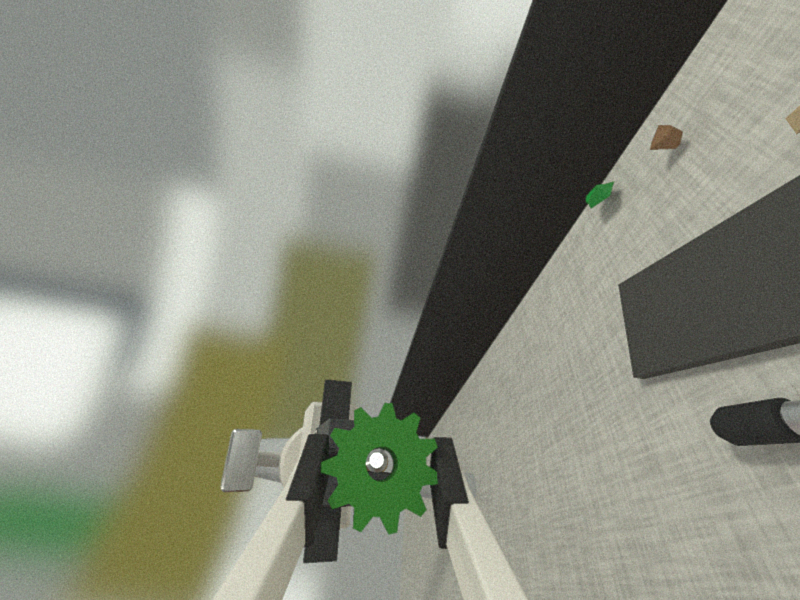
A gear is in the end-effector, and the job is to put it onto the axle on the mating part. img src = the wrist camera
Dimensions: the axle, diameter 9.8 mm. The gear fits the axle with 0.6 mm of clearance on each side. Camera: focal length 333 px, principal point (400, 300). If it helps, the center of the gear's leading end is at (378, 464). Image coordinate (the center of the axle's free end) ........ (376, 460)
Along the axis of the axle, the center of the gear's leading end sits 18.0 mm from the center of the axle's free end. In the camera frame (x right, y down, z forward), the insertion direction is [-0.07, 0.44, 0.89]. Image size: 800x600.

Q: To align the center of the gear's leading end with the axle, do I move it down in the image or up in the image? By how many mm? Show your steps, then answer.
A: Leading end at (378, 464), axle at (376, 460)
Gap along the axis ≈ 18.0 mm
Pushed straight on, it lands at (378, 464)
Its miss has a component of 4.3 px down in the image
Scale that way ≈ 2.55 px/mm
Offset = 4.3 / 2.55 = 1.7 mm
Answer: up, 1.7 mm
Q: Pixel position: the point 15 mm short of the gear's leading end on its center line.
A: (381, 463)
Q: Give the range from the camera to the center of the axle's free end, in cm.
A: 16.2 cm
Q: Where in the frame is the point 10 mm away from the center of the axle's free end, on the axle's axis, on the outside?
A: (376, 459)
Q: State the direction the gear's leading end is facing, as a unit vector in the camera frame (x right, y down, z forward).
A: [-0.12, 0.45, 0.89]
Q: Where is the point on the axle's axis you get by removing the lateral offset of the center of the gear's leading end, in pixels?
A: (377, 459)
